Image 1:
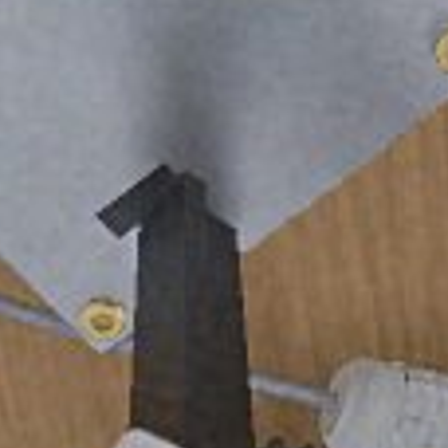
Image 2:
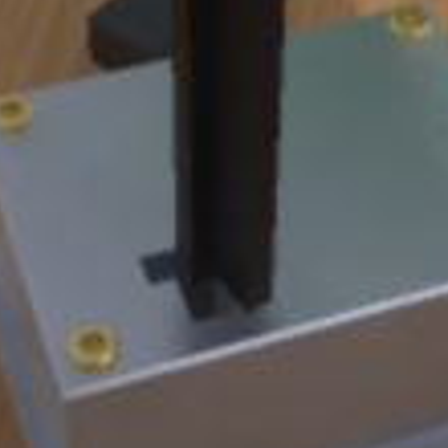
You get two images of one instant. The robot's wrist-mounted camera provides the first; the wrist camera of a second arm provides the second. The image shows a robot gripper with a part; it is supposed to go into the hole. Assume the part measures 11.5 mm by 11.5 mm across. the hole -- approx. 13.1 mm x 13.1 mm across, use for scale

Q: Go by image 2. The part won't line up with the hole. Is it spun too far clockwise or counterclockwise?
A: It's spun 16.1° too far counterclockwise.
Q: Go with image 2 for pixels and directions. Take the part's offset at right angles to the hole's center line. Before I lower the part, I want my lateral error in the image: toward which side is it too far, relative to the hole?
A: The right.
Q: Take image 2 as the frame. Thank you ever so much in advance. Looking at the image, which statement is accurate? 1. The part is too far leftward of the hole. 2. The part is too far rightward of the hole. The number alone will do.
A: 2
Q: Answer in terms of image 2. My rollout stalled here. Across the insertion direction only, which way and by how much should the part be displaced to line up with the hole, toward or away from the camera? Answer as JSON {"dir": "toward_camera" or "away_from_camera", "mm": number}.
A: {"dir": "away_from_camera", "mm": 1.1}
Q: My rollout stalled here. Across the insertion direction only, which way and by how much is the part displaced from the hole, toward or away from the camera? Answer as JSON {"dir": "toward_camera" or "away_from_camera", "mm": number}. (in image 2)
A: {"dir": "toward_camera", "mm": 1.1}
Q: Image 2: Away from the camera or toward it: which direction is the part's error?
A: Toward the camera.
